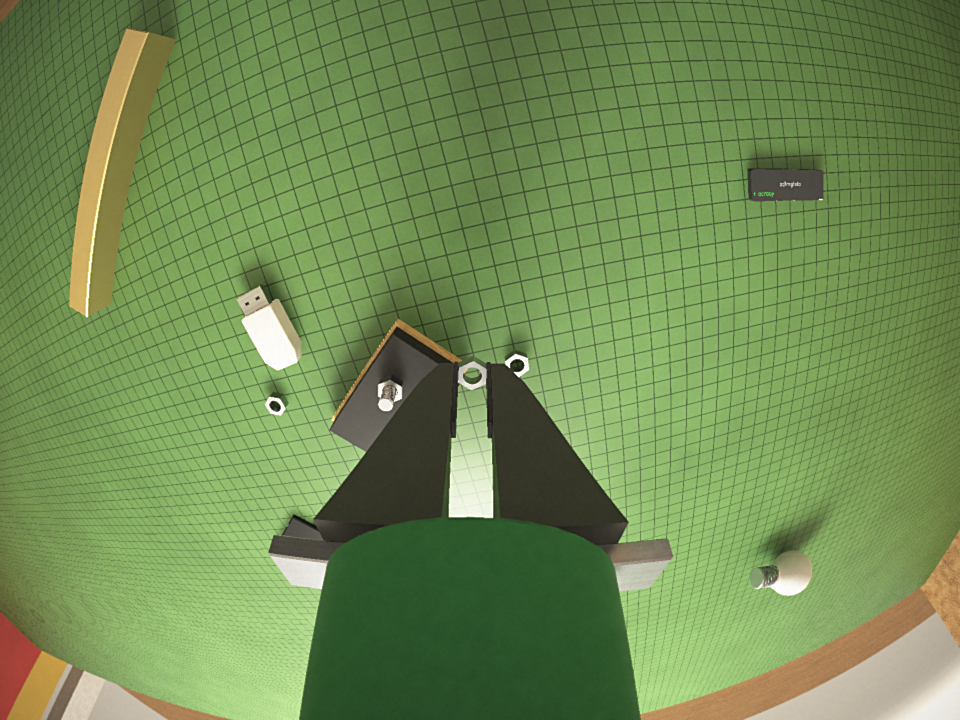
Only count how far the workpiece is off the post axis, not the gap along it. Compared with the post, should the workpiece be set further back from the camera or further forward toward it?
Further back
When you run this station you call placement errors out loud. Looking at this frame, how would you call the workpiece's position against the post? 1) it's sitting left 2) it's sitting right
2
